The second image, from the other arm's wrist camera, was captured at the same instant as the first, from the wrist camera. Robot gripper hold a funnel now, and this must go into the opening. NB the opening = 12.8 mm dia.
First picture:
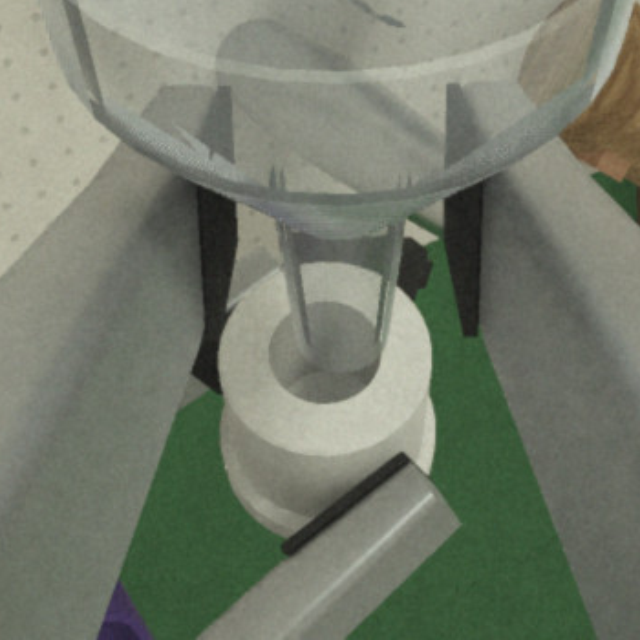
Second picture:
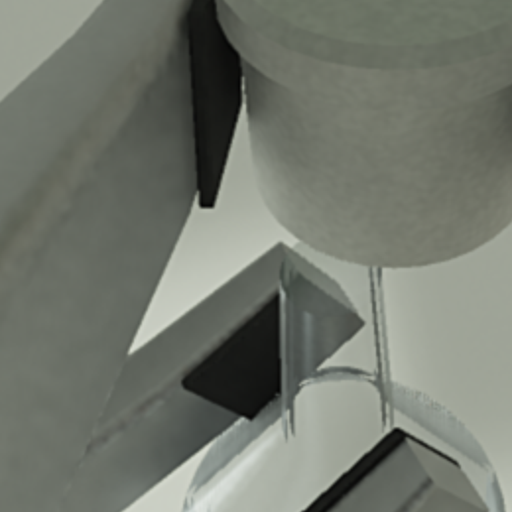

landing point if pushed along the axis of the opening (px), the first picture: [342, 397]
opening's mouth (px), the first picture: [325, 350]
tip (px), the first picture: [341, 329]
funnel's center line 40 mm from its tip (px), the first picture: [338, 48]
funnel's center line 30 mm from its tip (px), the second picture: [339, 444]
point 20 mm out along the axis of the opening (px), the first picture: [321, 251]
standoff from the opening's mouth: 14.8 mm

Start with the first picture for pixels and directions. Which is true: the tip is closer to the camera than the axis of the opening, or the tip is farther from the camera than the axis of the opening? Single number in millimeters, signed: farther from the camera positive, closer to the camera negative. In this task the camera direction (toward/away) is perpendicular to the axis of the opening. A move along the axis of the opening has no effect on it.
-5.7
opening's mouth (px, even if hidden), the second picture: [394, 153]
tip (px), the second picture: [330, 272]
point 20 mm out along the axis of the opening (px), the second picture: [394, 295]
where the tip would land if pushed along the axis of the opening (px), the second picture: [325, 164]

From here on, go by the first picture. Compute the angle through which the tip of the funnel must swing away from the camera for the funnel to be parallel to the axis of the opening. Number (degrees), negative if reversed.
0
